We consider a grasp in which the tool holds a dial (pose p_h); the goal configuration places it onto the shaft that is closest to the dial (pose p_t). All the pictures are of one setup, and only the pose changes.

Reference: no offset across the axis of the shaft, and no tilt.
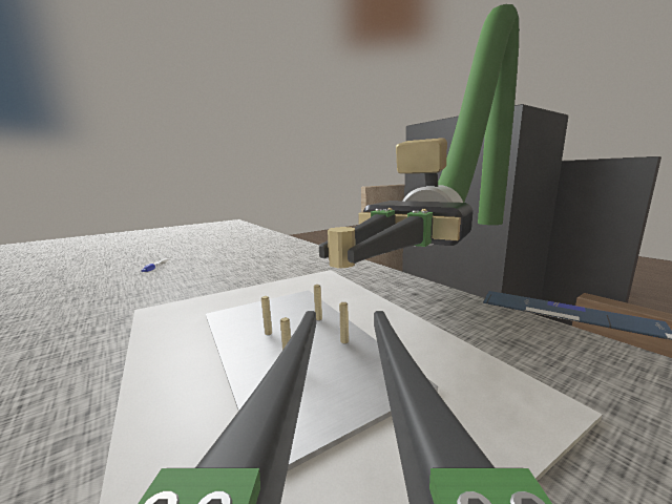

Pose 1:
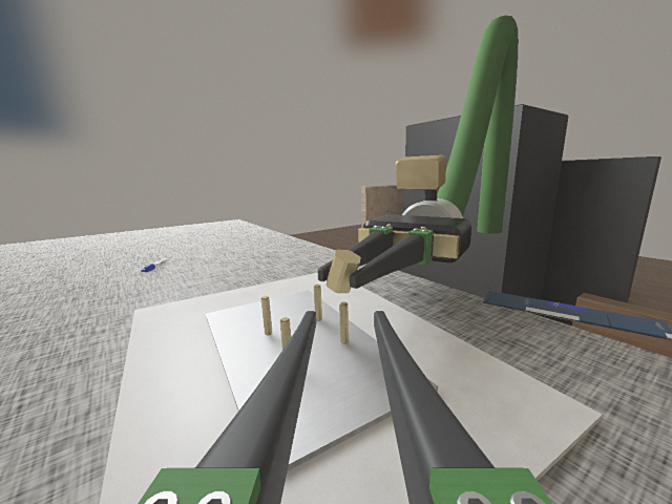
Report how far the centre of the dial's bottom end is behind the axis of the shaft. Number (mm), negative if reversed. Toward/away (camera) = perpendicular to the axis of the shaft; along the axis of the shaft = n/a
0
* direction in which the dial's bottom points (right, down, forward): [-0.27, 0.86, 0.43]

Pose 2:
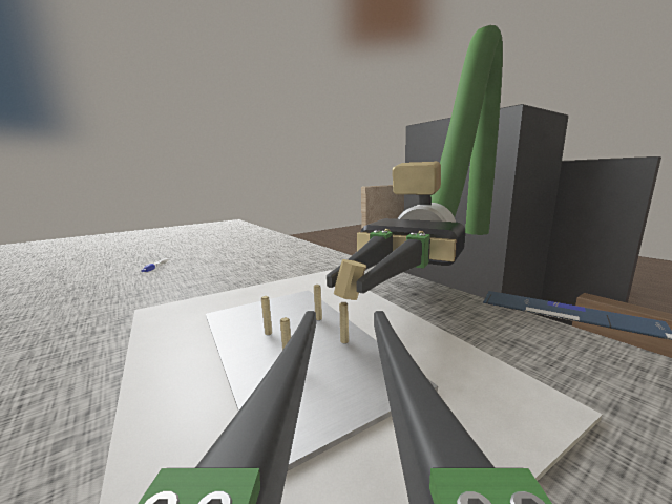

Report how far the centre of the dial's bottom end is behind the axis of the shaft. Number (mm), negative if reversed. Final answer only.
2
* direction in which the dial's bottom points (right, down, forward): [-0.25, 0.96, 0.12]

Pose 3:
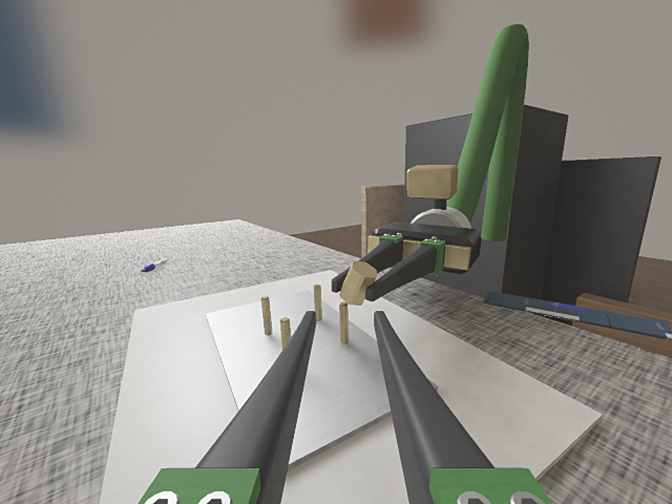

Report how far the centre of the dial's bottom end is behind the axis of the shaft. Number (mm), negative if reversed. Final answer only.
-3
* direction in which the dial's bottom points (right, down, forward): [-0.35, 0.81, 0.46]

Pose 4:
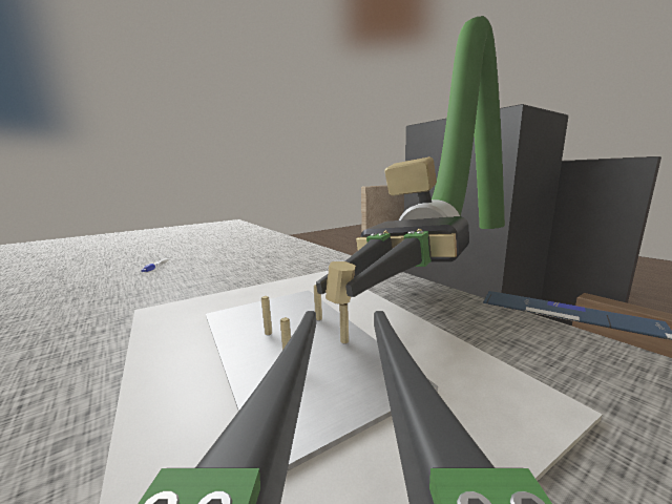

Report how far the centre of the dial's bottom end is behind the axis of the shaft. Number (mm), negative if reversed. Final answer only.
-1
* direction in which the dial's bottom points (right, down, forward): [-0.12, 0.95, 0.30]
